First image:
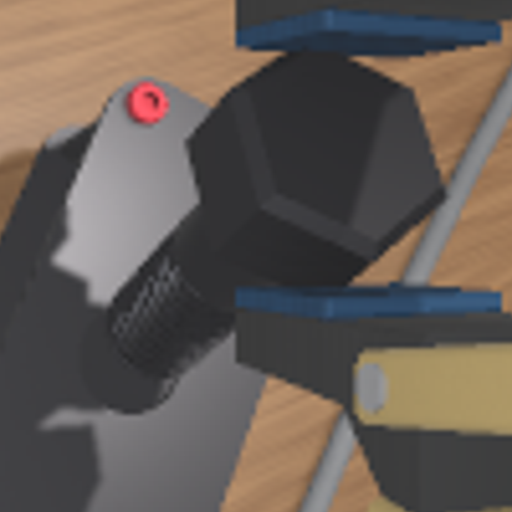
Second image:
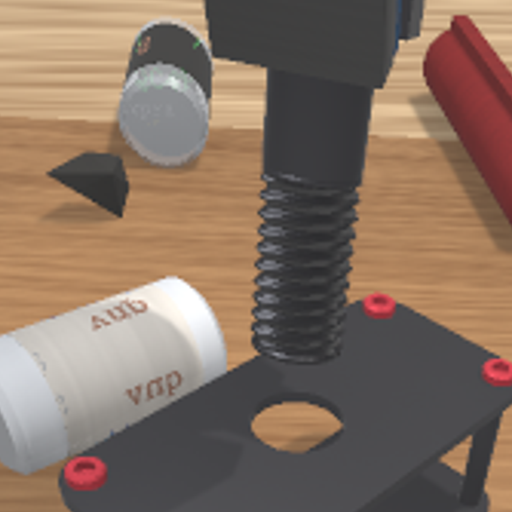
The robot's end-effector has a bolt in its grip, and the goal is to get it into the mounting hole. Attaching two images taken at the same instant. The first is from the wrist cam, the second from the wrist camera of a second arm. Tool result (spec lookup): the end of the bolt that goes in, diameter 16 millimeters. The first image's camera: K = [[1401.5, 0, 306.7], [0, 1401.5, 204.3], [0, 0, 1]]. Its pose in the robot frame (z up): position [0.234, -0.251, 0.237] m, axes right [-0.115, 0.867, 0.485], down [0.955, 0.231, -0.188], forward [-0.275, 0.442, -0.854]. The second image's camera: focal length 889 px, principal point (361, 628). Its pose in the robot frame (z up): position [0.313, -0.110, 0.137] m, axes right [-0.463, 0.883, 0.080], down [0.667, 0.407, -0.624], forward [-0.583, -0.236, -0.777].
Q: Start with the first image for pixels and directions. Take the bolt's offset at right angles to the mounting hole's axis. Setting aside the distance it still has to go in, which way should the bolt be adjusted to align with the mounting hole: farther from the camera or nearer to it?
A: Farther

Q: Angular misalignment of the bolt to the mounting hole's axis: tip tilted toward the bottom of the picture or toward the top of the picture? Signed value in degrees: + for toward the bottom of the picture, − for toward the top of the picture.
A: 14.2

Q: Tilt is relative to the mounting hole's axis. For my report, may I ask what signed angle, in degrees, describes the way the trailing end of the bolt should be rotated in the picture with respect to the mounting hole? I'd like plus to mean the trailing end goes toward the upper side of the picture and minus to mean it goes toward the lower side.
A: -14.2°
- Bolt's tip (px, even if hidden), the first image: (153, 331)
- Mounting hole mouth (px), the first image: (131, 359)
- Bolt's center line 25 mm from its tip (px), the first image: (221, 263)
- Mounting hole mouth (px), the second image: (297, 421)
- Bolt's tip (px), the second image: (295, 348)
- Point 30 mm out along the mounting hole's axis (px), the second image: (302, 263)
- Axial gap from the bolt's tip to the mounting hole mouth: 12.8 mm
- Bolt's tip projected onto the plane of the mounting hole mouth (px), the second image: (294, 409)
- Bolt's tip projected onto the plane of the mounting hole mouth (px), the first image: (120, 340)
